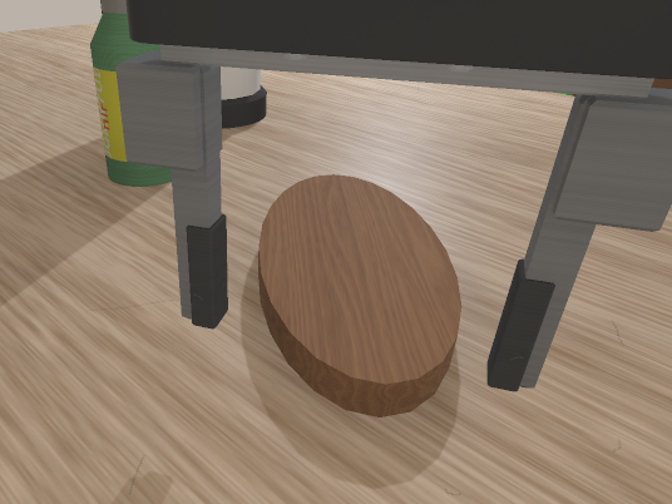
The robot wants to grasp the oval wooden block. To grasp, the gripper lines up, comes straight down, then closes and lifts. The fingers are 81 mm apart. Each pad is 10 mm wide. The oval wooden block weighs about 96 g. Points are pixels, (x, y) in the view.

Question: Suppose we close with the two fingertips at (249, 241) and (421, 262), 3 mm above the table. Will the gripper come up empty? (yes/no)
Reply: yes
